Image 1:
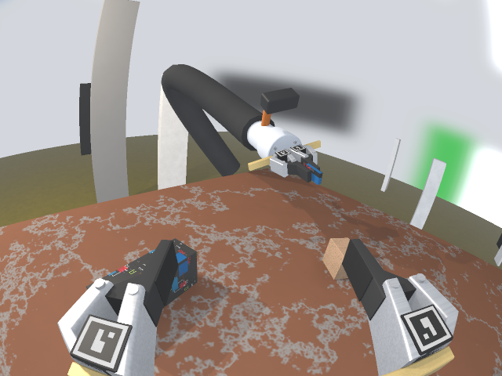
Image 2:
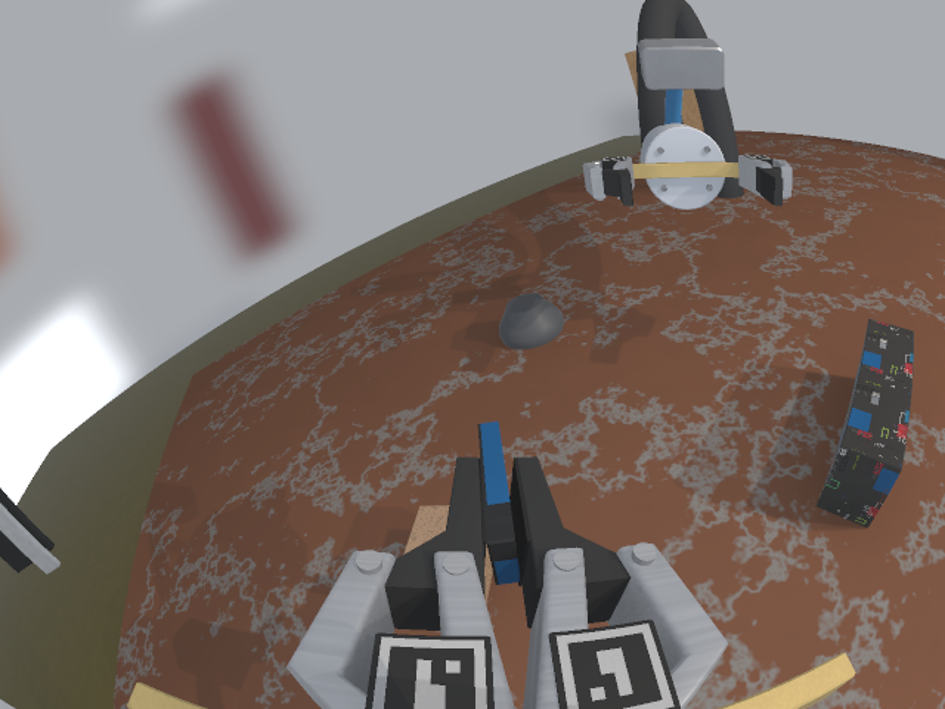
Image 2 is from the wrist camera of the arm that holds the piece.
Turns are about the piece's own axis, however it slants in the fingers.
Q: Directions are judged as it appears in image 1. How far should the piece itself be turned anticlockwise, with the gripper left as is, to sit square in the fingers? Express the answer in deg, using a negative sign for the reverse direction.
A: 10

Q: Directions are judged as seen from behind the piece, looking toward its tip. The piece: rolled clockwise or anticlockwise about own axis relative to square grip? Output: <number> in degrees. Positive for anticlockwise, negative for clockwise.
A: 10
